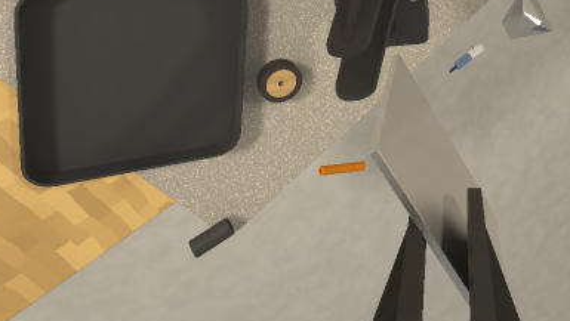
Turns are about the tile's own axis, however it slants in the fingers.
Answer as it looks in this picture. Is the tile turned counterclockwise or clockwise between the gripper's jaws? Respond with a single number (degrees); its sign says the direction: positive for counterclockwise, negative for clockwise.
28
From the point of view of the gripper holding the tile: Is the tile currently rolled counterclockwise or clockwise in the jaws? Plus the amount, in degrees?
counterclockwise, 28 degrees
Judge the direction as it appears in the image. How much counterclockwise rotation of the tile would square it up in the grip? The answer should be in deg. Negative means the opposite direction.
-28
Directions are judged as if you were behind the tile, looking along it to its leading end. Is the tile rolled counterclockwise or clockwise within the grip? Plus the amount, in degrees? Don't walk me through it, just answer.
counterclockwise, 28 degrees
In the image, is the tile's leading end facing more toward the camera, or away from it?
away
